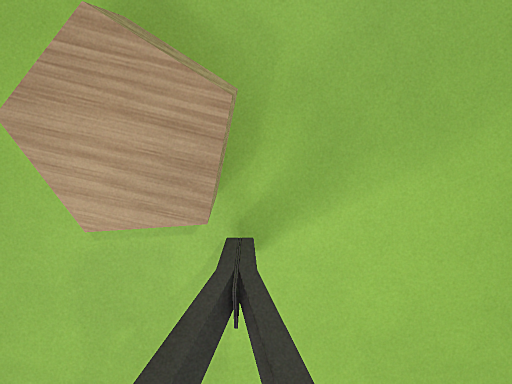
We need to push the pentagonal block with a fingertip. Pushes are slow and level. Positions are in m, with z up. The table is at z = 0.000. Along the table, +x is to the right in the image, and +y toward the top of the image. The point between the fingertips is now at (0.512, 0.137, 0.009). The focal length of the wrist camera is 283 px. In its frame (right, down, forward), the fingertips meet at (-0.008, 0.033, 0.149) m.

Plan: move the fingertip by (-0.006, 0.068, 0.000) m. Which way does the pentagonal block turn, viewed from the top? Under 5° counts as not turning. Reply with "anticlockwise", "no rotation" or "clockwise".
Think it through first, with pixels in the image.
The push goes from (240, 253) to (224, 122).
In the image, it goes mostly up.
The center of mass is at (137, 135). Projected to the push's height, it's at (142, 132).
The push's line passes right of the center of mass.
Pushing up, right of the center of mass, turns it counterclockwise.
Answer: anticlockwise
